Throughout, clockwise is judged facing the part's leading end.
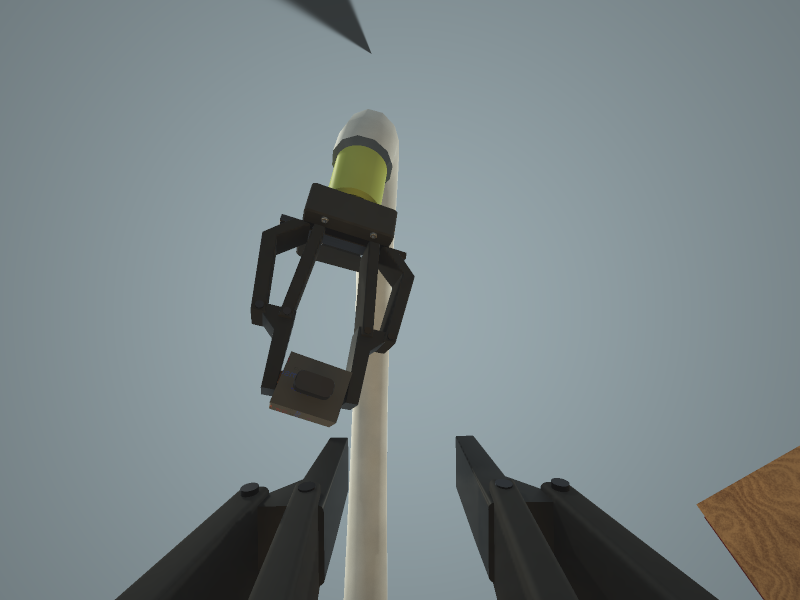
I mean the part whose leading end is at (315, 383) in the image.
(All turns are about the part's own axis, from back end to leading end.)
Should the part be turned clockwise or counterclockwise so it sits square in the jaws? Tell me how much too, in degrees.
Counterclockwise, 8°
